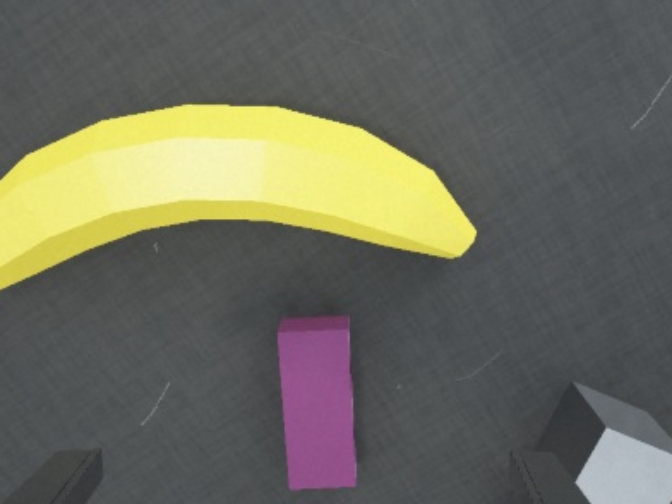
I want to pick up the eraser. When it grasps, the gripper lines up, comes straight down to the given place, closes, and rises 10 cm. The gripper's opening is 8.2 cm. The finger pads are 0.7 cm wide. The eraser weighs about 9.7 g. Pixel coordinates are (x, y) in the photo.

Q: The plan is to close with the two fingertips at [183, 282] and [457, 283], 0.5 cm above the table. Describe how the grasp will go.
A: The fingers miss it, and close on air.
